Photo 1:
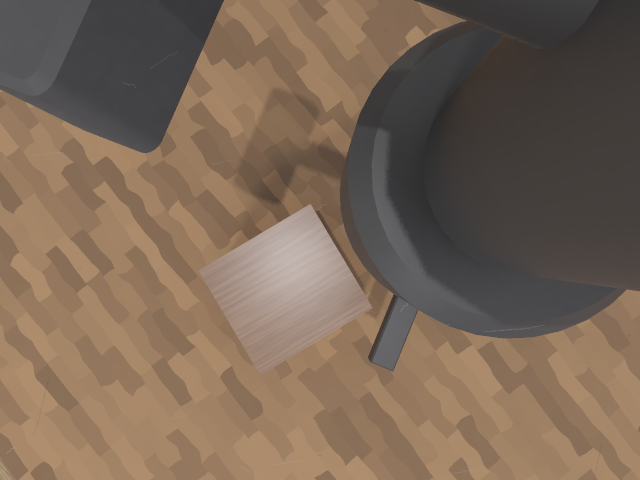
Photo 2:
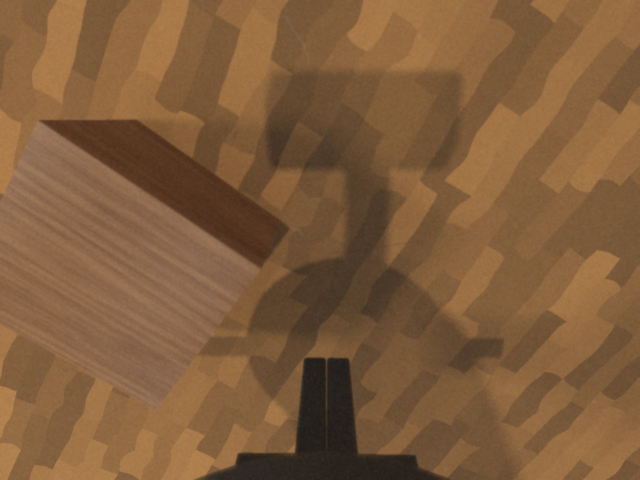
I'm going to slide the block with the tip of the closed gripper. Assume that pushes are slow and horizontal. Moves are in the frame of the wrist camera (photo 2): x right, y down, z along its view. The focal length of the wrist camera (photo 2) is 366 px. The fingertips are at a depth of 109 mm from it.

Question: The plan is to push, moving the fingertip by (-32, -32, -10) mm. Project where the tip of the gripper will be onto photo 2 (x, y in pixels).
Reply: (210, 288)

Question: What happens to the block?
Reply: It slides, and turns counterclockwise by about 15° (seen from above).

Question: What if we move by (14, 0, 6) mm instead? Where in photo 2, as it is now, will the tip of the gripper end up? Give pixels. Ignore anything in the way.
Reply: (369, 383)

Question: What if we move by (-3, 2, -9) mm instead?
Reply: (316, 409)
